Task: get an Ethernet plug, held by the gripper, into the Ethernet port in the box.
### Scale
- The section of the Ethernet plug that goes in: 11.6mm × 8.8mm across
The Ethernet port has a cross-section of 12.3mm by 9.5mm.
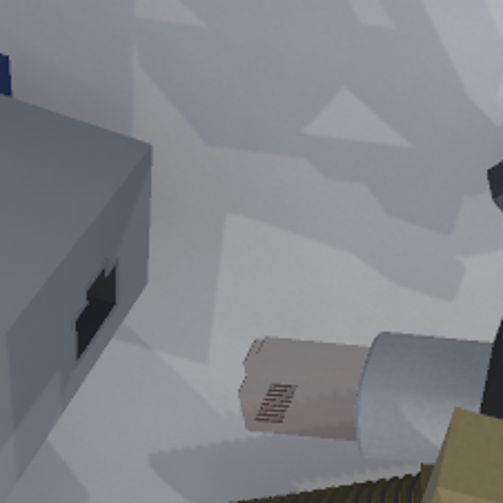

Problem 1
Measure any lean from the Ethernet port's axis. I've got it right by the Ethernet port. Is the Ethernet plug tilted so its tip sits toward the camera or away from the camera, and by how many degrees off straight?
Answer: Tip away from the camera, 11°
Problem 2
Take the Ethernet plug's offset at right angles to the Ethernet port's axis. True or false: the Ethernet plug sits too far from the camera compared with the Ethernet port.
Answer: False
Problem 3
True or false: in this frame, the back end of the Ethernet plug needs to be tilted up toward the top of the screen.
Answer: False
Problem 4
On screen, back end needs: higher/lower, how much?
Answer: Lower, 11°
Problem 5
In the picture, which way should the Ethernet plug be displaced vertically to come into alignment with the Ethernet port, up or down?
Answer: Up
